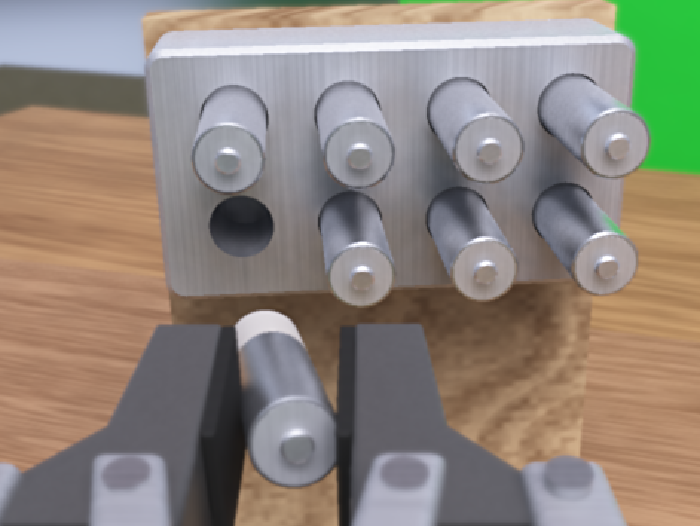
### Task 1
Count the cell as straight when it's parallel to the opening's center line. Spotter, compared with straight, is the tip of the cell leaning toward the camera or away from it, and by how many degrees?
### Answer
Away from the camera, 11°
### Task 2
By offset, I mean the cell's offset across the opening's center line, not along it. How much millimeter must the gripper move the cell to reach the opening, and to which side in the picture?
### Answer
5 mm to the left
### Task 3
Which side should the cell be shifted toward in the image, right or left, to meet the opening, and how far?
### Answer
Left, 5 mm
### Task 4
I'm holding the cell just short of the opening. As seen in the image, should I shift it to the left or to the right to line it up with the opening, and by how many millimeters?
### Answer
To the left, 5 mm
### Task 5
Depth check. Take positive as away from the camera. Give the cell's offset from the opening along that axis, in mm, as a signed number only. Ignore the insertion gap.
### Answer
+7
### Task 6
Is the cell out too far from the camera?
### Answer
Yes
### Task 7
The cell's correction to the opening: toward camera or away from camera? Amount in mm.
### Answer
Toward camera, 7 mm.
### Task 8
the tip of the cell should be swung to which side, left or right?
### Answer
right
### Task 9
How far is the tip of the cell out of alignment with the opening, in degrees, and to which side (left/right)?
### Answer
4 degrees, left
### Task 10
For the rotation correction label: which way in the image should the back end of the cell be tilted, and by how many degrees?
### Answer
Left, 4°
